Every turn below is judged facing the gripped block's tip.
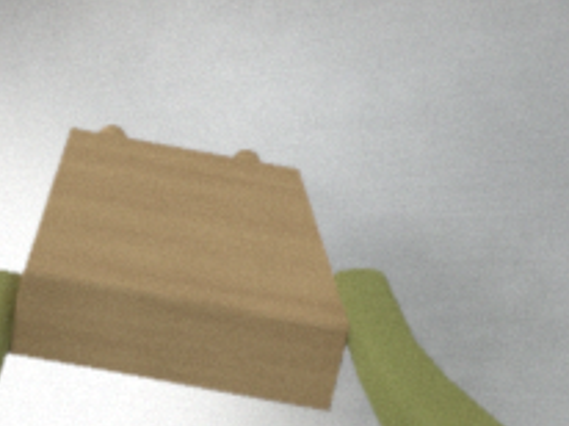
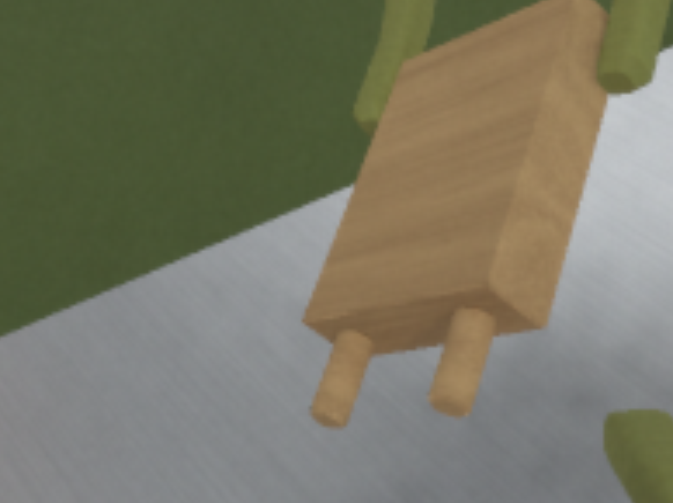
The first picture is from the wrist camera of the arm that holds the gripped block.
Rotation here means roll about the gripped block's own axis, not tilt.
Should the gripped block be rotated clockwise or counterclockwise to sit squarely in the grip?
clockwise

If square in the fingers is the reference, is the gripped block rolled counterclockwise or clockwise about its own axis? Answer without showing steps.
counterclockwise
